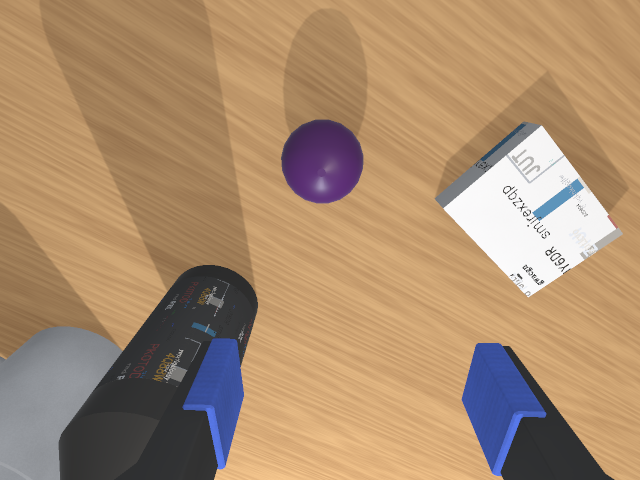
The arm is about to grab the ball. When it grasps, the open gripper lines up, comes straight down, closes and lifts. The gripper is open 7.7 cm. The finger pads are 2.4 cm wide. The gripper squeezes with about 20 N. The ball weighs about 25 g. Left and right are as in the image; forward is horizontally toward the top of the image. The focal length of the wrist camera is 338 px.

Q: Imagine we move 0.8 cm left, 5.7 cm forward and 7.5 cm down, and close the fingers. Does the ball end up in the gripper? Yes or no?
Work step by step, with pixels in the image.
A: Open fingertips: (249, 155) and (414, 156)
Their height above the table: 4.0 cm
Way in: clear.
The fingers overlap it by 0.3 cm from their tips.
They meet a corner or a slope.
That's too steep for friction to hold.
Answer: No

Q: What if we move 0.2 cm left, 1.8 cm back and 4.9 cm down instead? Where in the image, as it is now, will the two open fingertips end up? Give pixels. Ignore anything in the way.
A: (263, 318) and (419, 321)

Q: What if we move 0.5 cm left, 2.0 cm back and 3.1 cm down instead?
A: (249, 347) and (421, 350)
